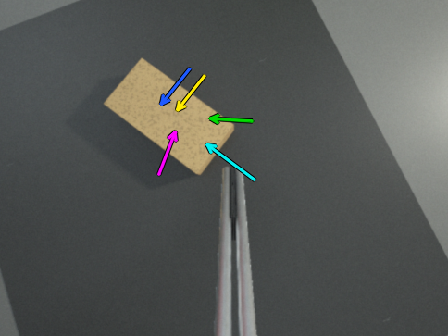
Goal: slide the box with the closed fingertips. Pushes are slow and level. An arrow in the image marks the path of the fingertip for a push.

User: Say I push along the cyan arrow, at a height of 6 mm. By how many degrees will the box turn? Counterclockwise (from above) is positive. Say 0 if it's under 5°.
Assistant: 0

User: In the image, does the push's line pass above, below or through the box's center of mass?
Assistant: Through it

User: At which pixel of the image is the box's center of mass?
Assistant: [171, 117]

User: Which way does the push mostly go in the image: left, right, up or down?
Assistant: left

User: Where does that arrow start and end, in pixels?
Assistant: From [254, 179] to [207, 144]
